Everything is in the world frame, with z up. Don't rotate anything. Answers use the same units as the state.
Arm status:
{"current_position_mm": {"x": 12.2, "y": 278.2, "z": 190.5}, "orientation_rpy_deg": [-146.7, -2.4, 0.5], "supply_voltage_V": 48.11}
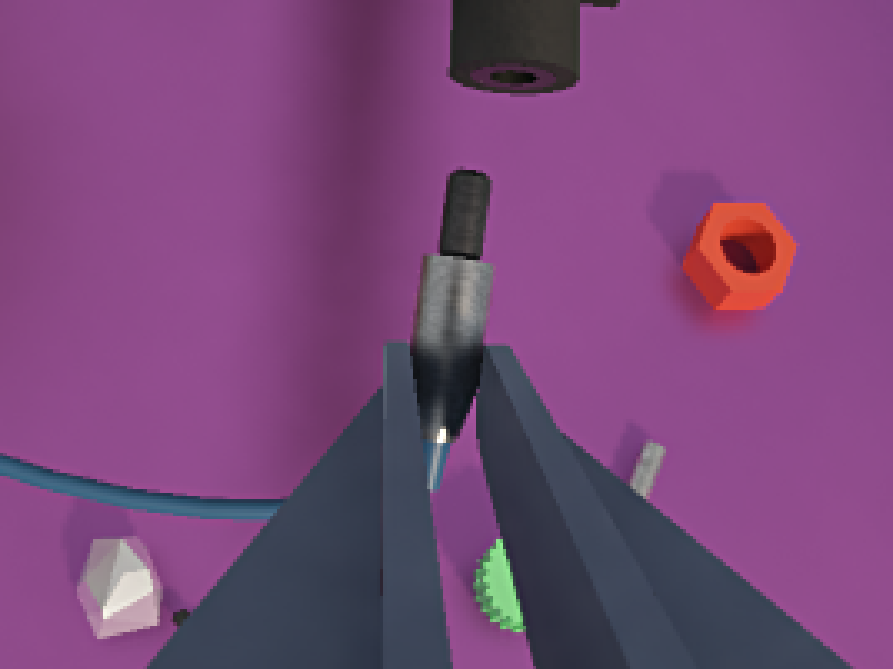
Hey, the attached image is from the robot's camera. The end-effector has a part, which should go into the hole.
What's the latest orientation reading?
[-146.7, -2.4, 0.5]

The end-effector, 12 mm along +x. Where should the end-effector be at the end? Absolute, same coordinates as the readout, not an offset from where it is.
{"x": 24.2, "y": 278.2, "z": 190.5}
